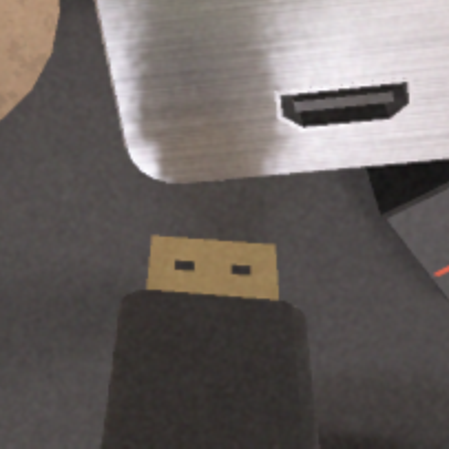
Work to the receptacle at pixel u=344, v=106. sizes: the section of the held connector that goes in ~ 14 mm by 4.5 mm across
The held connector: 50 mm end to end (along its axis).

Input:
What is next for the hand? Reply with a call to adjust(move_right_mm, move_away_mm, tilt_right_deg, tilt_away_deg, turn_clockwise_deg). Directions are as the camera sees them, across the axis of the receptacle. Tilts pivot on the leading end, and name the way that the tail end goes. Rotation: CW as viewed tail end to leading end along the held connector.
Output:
adjust(17.6, -12.8, 3, -2, -9)
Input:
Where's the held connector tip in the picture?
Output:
(212, 253)
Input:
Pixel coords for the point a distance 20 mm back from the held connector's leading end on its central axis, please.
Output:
(210, 416)
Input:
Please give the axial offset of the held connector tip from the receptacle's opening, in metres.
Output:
0.0071 m
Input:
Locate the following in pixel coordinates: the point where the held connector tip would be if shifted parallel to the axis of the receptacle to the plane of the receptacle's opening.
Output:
(210, 209)
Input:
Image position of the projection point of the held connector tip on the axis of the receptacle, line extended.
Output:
(356, 145)
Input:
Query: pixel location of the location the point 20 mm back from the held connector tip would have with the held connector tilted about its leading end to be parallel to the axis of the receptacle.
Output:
(220, 411)
